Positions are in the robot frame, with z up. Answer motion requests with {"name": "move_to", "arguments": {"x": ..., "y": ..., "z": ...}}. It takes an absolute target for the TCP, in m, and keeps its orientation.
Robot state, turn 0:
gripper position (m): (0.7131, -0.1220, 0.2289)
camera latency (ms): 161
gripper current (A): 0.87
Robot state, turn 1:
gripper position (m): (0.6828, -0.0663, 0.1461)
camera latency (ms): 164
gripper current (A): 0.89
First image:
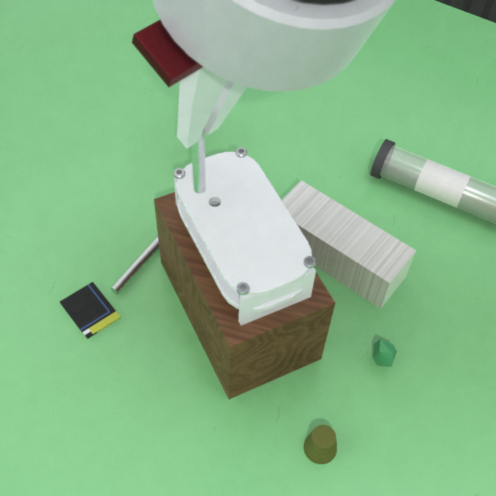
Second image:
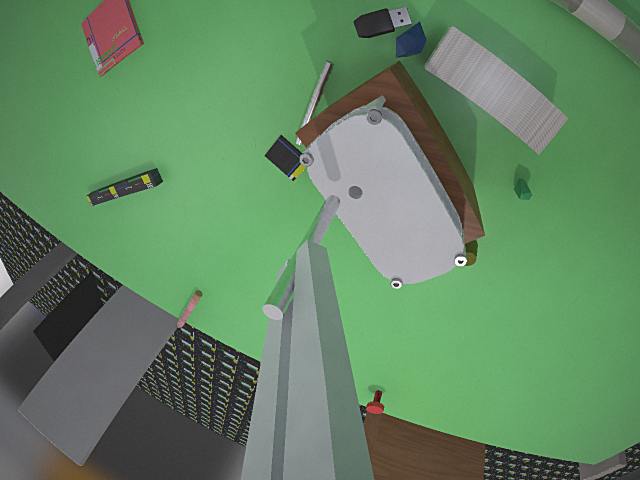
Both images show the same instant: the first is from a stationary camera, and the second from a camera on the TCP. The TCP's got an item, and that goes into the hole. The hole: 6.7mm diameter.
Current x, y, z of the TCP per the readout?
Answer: (0.6828, -0.0663, 0.1461)
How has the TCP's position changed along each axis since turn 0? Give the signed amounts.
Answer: (-0.0303, 0.0557, -0.0828)
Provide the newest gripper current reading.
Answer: 0.89 A
